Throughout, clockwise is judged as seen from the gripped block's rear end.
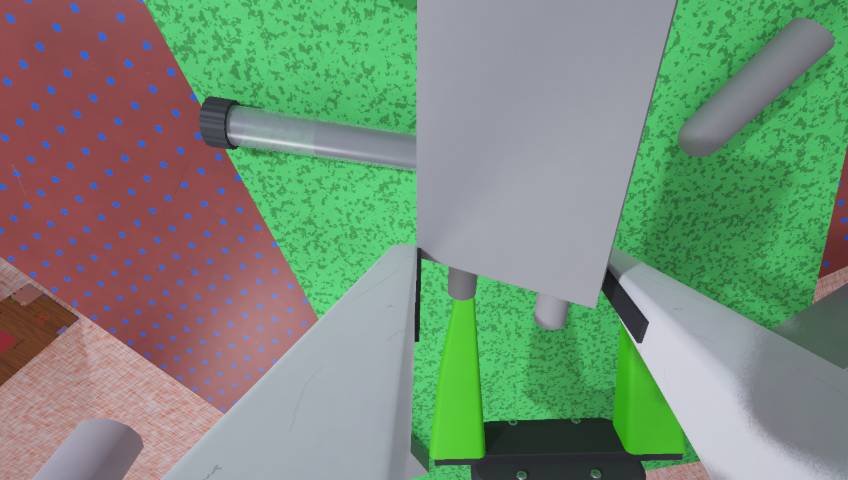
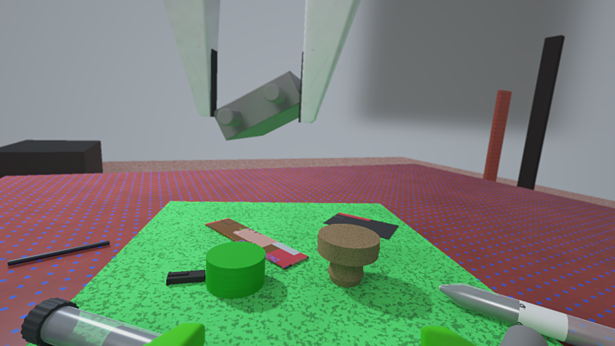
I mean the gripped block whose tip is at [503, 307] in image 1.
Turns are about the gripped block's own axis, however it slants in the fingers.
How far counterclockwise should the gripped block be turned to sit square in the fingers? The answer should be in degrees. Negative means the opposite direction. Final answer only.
29
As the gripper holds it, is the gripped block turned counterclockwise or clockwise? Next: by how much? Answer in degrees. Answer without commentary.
29° clockwise
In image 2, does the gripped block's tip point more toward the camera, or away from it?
toward
